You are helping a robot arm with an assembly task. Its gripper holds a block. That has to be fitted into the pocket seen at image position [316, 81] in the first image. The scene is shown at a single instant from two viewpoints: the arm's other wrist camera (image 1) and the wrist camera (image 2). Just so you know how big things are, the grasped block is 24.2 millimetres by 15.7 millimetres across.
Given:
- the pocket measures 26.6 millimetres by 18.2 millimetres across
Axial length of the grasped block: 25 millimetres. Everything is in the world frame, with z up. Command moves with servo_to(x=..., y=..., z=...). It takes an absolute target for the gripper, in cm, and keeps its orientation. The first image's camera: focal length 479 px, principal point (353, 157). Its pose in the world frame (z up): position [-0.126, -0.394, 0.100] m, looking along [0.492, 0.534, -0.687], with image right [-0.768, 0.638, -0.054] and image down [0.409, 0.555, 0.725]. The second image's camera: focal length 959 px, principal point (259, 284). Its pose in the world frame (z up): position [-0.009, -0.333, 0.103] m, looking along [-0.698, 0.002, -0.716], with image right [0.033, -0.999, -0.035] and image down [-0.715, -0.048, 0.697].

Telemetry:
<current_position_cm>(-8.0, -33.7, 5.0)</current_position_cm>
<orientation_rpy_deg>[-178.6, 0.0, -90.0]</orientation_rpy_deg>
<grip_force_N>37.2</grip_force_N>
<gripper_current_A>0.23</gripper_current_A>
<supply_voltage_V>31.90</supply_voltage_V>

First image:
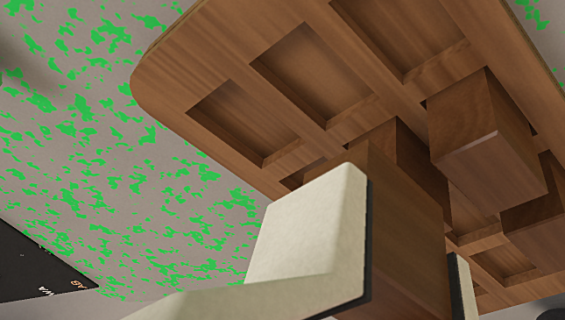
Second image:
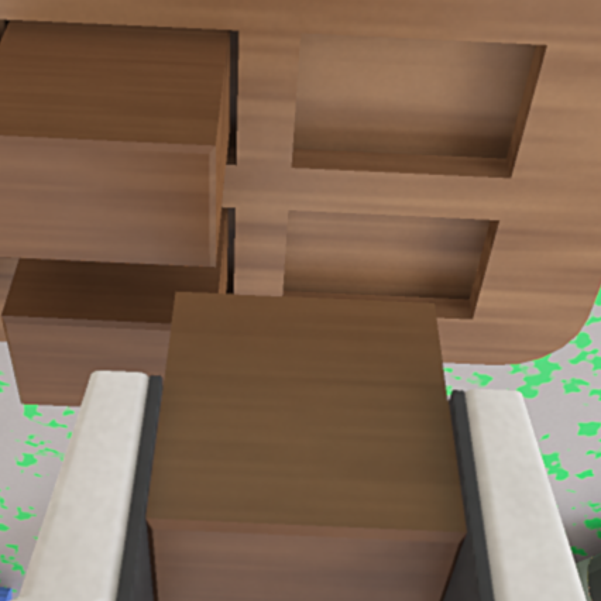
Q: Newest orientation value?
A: [-178.6, 0.0, -90.0]
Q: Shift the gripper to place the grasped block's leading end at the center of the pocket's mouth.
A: servo_to(x=-7.1, y=-34.9, z=2.1)
